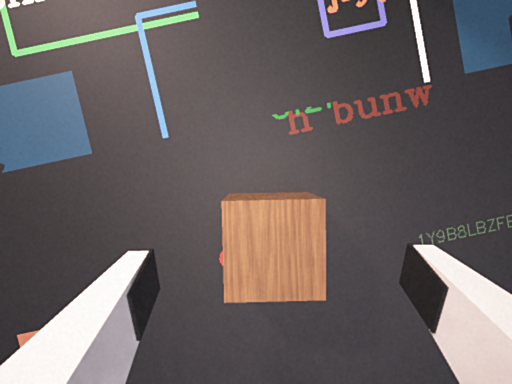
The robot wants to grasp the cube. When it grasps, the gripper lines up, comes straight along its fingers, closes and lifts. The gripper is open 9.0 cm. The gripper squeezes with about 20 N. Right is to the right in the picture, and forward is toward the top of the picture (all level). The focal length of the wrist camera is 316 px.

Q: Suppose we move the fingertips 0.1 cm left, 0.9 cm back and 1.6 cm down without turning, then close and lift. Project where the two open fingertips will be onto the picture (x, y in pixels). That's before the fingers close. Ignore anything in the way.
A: (166, 277) and (381, 272)

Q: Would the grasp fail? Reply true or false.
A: true

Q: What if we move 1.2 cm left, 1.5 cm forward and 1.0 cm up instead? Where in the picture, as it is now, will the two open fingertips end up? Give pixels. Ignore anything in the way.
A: (111, 234) and (382, 228)

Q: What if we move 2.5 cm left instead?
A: (88, 269) and (334, 263)
